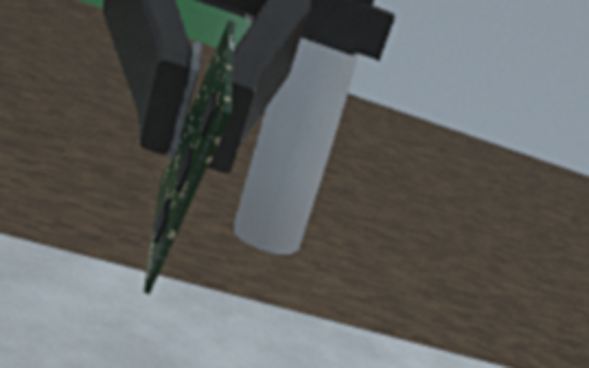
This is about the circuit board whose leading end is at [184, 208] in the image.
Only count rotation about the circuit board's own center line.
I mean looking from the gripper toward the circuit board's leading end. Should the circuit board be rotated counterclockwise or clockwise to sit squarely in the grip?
clockwise
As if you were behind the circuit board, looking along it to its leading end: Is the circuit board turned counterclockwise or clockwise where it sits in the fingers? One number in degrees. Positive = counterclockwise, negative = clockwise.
8
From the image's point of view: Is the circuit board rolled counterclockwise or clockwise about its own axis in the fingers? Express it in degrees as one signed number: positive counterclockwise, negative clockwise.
-8
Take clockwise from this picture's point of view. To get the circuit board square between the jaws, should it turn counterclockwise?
yes
